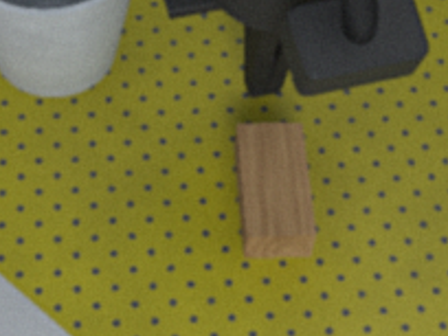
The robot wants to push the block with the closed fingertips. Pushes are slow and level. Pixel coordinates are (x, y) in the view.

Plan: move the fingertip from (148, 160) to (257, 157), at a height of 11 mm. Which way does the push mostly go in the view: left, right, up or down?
right

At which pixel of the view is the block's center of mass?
(273, 189)

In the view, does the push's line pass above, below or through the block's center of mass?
Above it

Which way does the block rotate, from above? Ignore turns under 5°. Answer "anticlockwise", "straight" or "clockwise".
clockwise
